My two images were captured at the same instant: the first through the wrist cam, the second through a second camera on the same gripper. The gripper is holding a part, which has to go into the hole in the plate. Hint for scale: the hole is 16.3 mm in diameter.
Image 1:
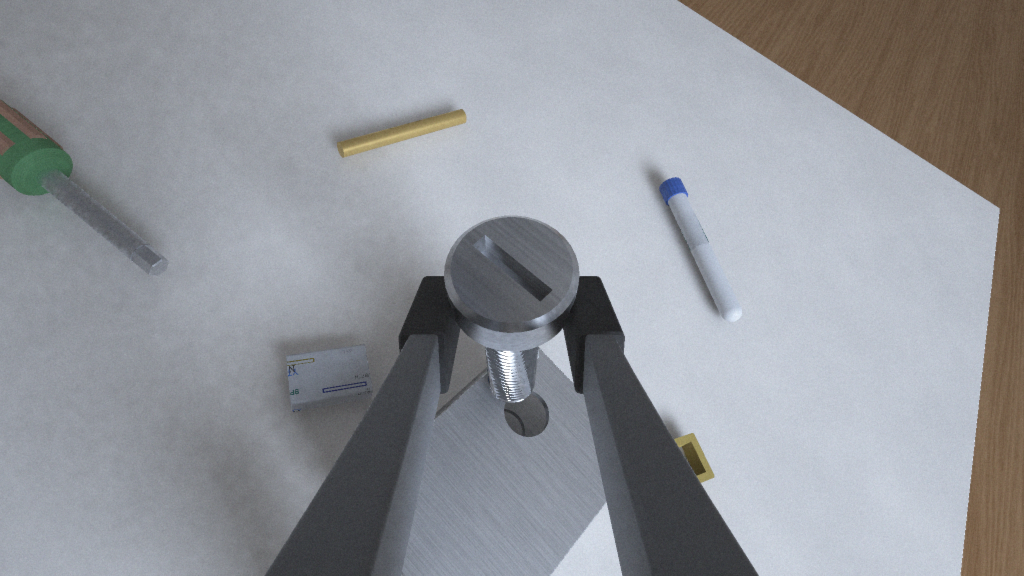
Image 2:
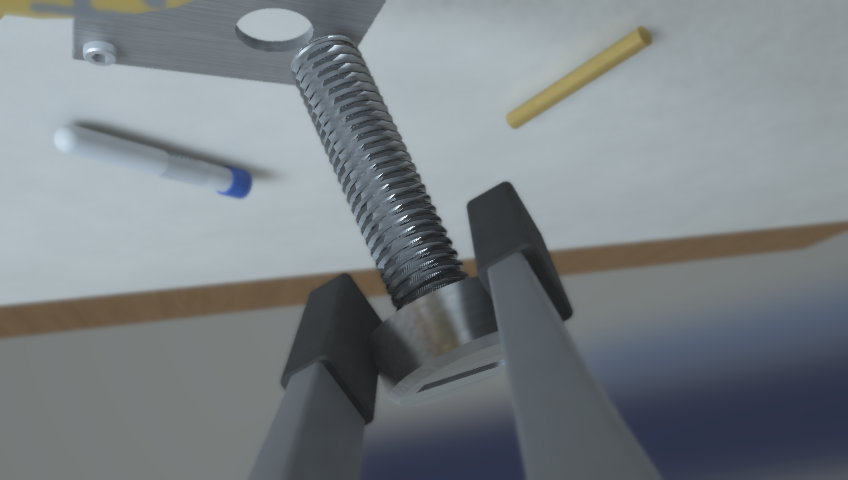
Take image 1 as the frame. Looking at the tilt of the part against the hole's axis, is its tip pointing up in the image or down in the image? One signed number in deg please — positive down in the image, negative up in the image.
0.3
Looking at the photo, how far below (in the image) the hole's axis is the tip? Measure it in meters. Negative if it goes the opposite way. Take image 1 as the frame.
-0.0092
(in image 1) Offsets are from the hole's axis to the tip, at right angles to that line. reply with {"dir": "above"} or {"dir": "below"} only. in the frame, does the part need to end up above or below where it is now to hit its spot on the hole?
{"dir": "below"}
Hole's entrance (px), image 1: [526, 412]
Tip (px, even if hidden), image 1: [511, 381]
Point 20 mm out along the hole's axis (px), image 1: [548, 395]
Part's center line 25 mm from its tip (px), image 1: [511, 353]
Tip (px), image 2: [324, 59]
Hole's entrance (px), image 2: [274, 31]
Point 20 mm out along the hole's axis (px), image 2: [278, 116]
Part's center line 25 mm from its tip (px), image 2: [365, 149]
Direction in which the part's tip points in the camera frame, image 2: [-0.40, -0.84, 0.37]
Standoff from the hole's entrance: 0.0038 m
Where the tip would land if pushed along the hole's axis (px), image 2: [322, 43]
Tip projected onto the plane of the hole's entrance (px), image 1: [508, 384]
